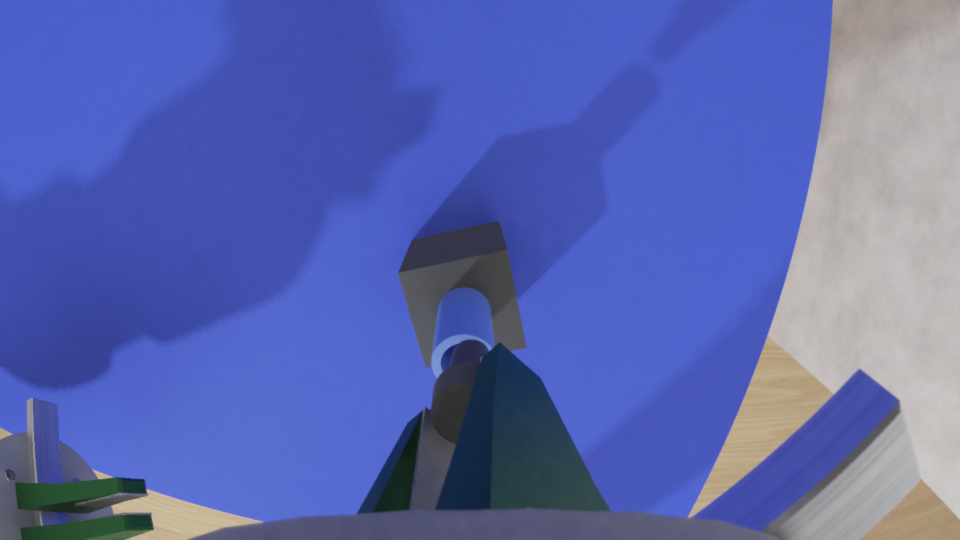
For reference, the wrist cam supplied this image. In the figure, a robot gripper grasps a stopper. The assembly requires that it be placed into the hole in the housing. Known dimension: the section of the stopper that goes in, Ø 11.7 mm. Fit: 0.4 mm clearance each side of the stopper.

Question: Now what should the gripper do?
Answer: Move the stopper 2 mm left and 6 mm away from the camera. Then push it straight in.
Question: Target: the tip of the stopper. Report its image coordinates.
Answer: [471, 355]
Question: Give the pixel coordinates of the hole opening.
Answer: [464, 363]
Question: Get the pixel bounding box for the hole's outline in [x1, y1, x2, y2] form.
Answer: [440, 343, 487, 383]
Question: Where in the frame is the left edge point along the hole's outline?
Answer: [440, 363]
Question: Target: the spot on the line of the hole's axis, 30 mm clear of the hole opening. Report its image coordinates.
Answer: [463, 433]
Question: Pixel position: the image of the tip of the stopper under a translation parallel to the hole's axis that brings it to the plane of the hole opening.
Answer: [470, 342]
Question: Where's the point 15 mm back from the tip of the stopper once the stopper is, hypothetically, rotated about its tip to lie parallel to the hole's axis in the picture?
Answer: [471, 388]
